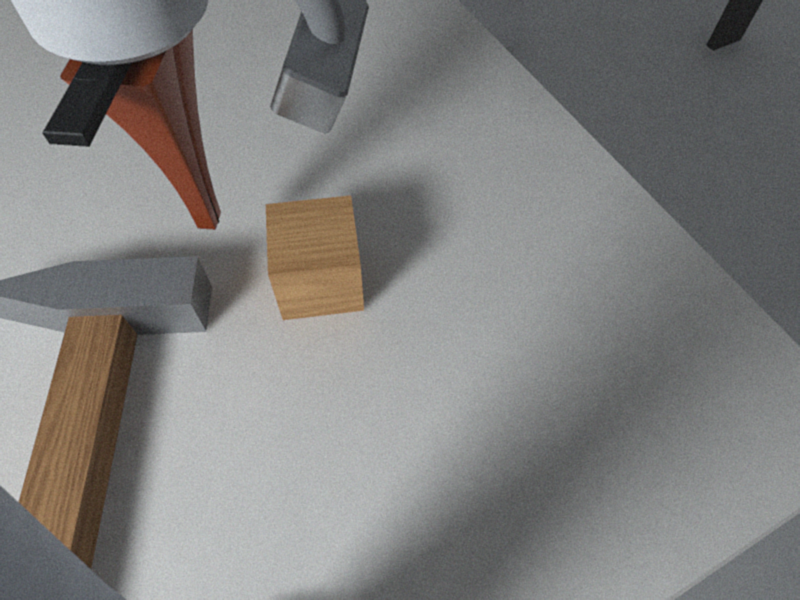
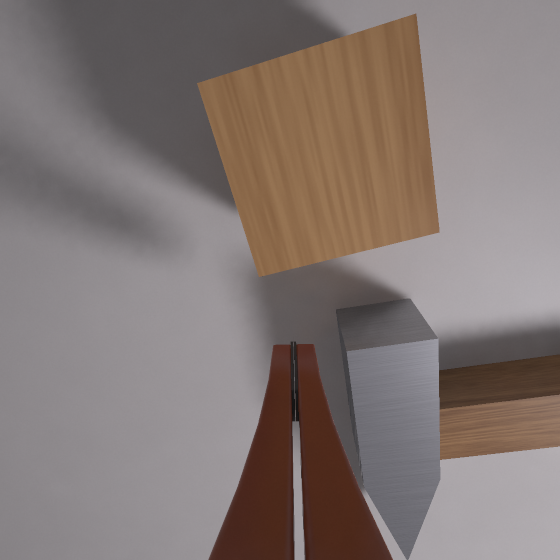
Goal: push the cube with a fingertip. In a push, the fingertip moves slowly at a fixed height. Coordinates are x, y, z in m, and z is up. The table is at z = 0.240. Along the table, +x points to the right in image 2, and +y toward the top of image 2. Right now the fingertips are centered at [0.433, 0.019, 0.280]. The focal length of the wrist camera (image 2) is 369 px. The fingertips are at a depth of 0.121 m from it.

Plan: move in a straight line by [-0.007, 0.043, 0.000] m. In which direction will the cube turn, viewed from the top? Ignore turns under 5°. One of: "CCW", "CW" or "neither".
CW

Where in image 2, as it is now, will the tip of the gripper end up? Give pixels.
[271, 226]

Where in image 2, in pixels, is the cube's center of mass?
[318, 154]

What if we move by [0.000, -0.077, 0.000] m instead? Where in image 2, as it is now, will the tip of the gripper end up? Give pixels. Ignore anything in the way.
[291, 512]

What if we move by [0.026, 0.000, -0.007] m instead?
[370, 344]

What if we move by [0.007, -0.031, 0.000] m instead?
[312, 426]
